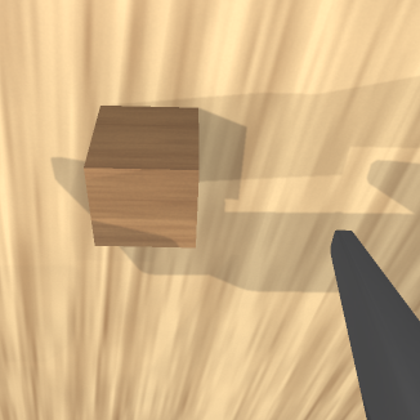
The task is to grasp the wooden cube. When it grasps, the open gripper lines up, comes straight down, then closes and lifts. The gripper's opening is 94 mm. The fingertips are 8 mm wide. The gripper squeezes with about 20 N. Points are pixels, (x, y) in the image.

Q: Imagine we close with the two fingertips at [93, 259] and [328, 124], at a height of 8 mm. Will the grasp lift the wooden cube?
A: No.
